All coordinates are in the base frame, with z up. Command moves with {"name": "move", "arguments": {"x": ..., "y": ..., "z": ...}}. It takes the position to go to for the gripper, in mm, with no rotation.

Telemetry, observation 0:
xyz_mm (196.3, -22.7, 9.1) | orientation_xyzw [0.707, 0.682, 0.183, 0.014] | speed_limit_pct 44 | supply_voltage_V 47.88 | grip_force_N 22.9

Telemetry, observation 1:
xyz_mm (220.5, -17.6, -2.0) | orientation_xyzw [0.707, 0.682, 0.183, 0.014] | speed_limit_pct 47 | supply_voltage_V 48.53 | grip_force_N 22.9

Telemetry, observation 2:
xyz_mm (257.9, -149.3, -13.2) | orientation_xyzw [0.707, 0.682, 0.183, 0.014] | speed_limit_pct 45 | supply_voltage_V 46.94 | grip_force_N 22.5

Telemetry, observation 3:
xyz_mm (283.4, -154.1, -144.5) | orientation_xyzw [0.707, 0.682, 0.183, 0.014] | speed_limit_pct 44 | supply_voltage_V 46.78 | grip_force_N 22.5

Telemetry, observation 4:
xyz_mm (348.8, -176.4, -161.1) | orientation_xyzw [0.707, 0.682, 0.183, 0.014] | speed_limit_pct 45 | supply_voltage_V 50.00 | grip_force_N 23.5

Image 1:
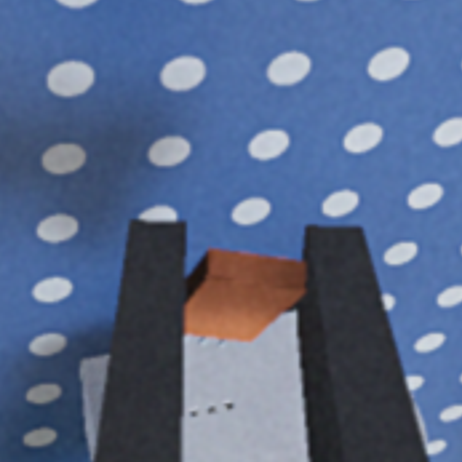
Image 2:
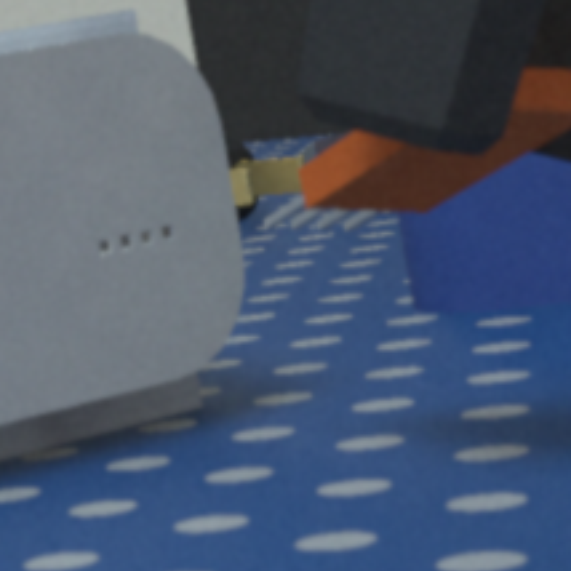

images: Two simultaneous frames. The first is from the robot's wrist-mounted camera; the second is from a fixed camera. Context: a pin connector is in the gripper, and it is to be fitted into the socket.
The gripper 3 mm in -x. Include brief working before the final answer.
Now at (348.8, -176.4, -161.1)
Move by (-3.0, 0.0, 0.0)
x: 348.8 - 3.0 = 345.8
y: -176.4 + 0.0 = -176.4
z: -161.1 + 0.0 = -161.1
Final answer: {"name": "move", "arguments": {"x": 345.8, "y": -176.4, "z": -161.1}}
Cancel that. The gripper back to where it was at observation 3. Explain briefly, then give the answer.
Now at (348.8, -176.4, -161.1)
Move by (-65.4, 22.3, 16.6)
x: 348.8 - 65.4 = 283.4
y: -176.4 + 22.3 = -154.1
z: -161.1 + 16.6 = -144.5
Final answer: {"name": "move", "arguments": {"x": 283.4, "y": -154.1, "z": -144.5}}
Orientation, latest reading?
[0.707, 0.682, 0.183, 0.014]
